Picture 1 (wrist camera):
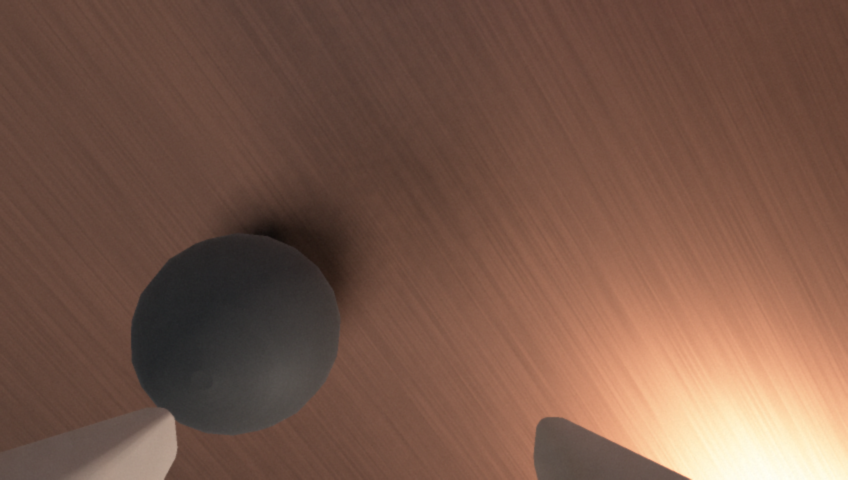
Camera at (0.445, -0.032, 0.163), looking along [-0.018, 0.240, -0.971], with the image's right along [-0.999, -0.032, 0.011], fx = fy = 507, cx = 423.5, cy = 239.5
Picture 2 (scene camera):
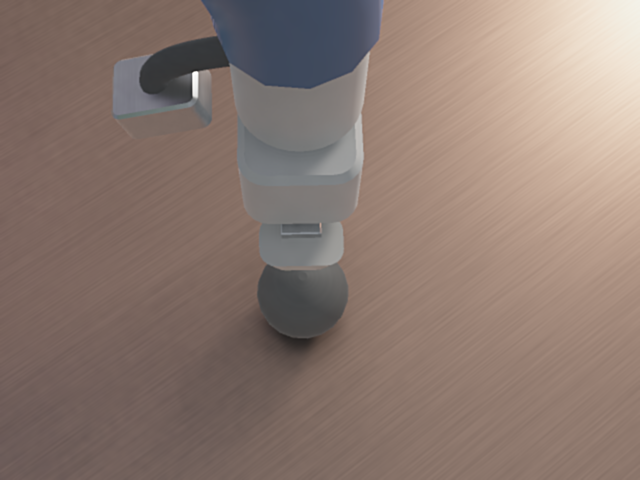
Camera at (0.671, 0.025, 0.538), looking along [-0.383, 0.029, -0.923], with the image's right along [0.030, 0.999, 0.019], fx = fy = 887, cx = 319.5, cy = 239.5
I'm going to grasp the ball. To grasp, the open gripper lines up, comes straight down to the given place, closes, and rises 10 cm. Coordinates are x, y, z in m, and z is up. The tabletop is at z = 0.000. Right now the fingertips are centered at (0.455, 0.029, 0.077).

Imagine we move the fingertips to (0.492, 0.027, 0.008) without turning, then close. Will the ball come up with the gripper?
Yes.

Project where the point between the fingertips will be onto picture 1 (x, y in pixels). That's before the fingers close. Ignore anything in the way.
(267, 297)

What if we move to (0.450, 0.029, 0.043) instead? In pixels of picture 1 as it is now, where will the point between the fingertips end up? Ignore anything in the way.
(390, 356)

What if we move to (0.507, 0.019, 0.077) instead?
(76, 387)
